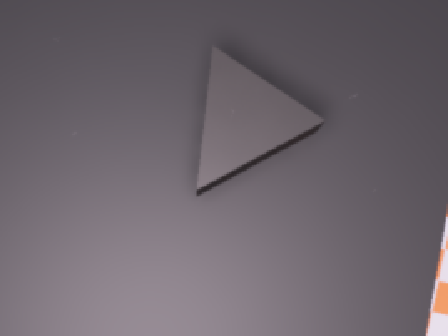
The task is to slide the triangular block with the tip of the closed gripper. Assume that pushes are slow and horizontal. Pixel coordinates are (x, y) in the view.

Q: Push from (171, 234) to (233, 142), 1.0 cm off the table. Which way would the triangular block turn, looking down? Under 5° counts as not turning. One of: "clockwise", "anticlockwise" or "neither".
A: neither
